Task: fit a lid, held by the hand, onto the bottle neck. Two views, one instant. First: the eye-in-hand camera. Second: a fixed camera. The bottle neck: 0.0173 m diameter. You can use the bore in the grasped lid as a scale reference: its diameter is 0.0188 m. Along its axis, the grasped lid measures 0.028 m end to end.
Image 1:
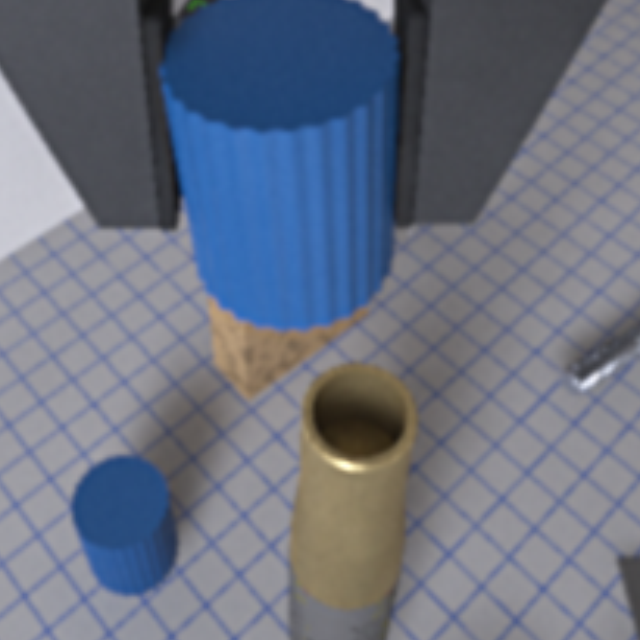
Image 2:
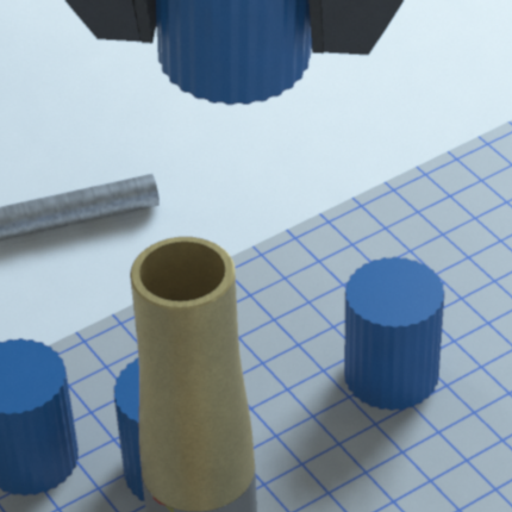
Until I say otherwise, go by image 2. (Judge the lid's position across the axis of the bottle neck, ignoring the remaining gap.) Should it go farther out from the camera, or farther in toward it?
Farther in toward the camera, 1.1 mm.
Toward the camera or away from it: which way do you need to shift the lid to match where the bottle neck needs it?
Toward
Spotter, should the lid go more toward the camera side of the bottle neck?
Yes
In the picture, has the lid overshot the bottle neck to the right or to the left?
It has overshot to the right.
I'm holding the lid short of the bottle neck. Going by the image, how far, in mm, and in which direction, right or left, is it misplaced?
10.2 mm, right
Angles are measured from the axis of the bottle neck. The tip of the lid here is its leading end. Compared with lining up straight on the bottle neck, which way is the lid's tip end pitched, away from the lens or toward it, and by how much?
Away from the lens, 3°
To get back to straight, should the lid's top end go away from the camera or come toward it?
Away
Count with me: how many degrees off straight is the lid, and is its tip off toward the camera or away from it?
3 degrees, away from the camera.
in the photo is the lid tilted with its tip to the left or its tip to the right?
left
